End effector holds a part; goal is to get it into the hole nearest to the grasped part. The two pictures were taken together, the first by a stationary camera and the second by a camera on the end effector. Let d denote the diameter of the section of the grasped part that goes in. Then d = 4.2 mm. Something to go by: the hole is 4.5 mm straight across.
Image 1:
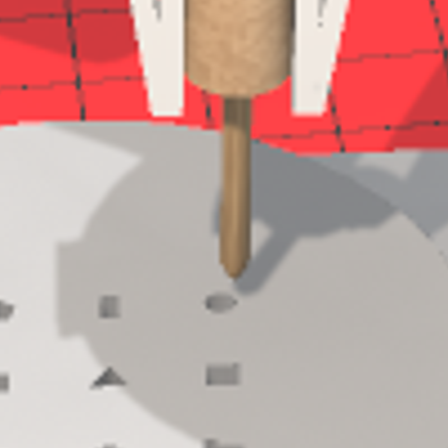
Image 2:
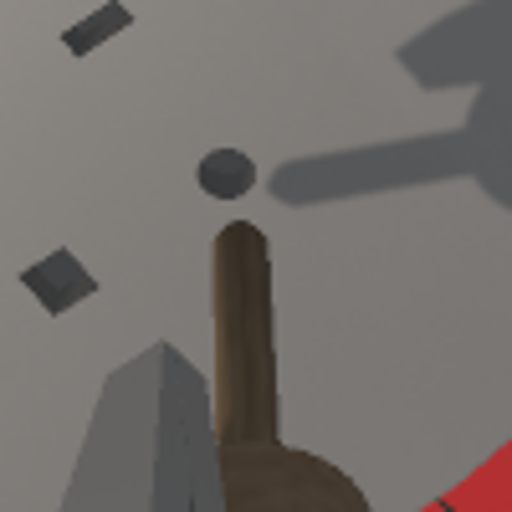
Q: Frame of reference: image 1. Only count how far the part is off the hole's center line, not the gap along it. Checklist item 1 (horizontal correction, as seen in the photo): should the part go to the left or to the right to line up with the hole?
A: Left
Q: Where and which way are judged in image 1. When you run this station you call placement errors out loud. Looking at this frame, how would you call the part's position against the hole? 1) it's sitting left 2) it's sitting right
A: 2
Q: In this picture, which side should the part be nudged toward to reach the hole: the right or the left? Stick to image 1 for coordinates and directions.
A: It should be nudged toward the left.
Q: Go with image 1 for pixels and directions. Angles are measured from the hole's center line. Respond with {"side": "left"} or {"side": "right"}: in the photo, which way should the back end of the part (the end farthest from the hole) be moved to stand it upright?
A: {"side": "left"}
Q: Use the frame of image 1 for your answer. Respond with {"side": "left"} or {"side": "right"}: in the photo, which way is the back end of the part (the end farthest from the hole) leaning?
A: {"side": "right"}
